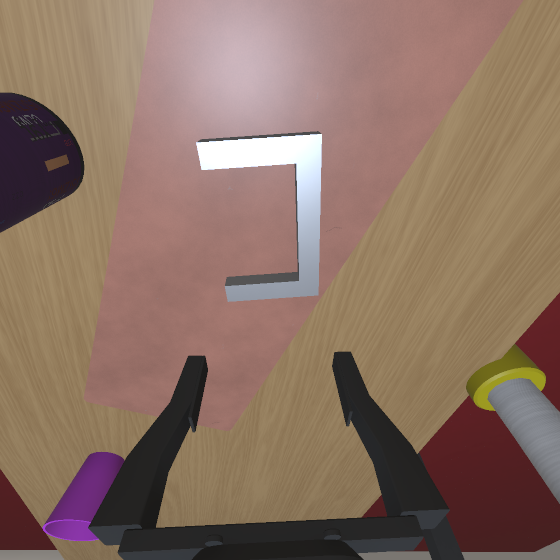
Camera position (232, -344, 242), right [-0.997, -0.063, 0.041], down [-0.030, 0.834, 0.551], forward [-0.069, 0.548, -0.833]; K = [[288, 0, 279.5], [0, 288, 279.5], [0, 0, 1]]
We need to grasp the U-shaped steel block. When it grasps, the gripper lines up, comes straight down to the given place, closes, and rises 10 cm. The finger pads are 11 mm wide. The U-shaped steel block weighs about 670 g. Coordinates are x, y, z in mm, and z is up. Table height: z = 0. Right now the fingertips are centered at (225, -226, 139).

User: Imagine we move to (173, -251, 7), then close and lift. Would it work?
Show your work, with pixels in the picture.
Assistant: Open fingertips: (291, 222) and (366, 221)
Their height above the table: 7 mm
Way in: clear.
The fingers overlap it by 10 mm from their tips.
Width at the pads: 18 mm
Once gripped, the pads press on it head-on.
Weight: about 670 g
Center of mass: (282, 226), 23 mm horizontally from the middle of where it's gripped
The pads can hold that.
Answer: Yes.
